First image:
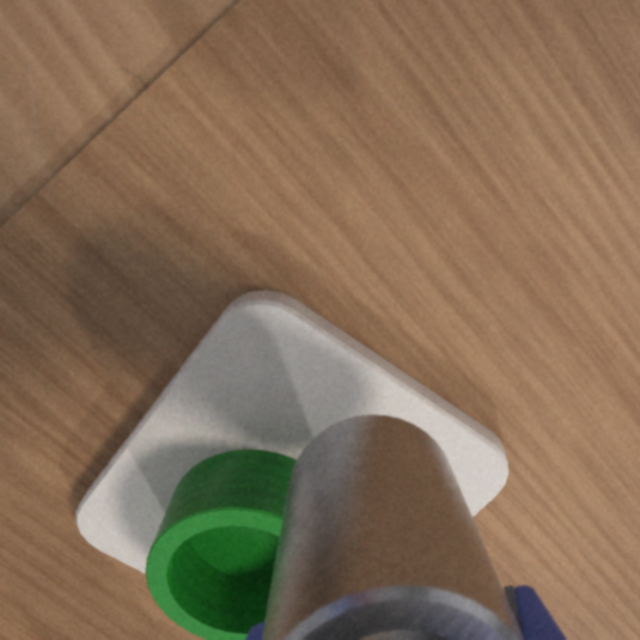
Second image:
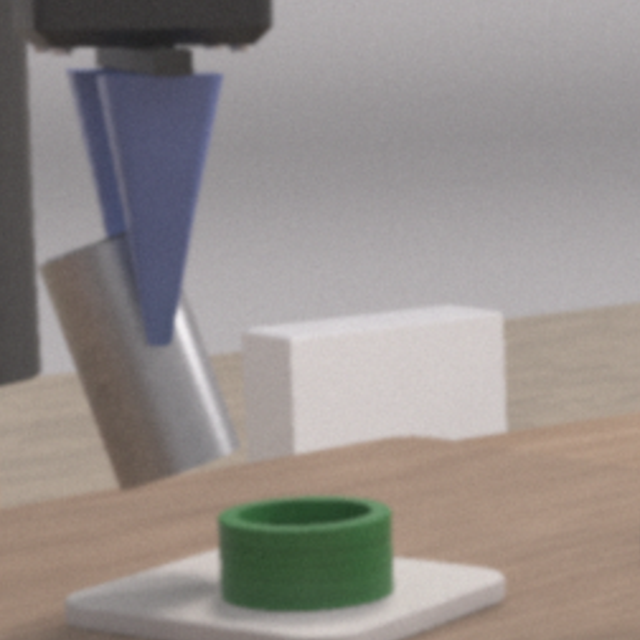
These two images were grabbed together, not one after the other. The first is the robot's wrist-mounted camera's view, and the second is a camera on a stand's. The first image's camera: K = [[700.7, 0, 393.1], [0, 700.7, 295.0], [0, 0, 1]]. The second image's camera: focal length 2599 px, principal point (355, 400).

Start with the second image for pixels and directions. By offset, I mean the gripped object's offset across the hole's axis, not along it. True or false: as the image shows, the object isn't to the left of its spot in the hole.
False
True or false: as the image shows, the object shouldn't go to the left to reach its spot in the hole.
True
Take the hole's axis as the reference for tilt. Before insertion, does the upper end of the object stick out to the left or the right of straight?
left
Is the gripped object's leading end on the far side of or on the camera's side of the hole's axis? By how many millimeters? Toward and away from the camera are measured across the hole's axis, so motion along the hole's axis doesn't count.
far side, 29.1 mm
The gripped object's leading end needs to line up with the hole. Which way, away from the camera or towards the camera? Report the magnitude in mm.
towards, 29.1 mm
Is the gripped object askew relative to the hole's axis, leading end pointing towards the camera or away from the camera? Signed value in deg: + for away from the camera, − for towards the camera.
-5
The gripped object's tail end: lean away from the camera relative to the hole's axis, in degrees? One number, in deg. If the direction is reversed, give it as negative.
+5
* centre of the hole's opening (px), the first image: (241, 582)
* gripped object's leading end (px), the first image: (372, 495)
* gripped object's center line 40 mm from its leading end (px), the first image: (387, 625)
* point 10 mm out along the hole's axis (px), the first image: (231, 622)
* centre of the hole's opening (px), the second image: (304, 512)
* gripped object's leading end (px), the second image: (180, 467)
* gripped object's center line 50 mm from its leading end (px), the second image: (109, 273)
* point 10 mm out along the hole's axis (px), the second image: (302, 470)
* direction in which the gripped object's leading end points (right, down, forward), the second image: [0.34, 0.94, 0.08]
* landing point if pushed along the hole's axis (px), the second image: (182, 494)
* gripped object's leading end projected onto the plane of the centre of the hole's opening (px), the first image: (373, 472)
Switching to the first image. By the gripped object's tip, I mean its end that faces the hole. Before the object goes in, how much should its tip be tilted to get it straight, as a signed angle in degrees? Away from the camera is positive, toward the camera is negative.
-18°
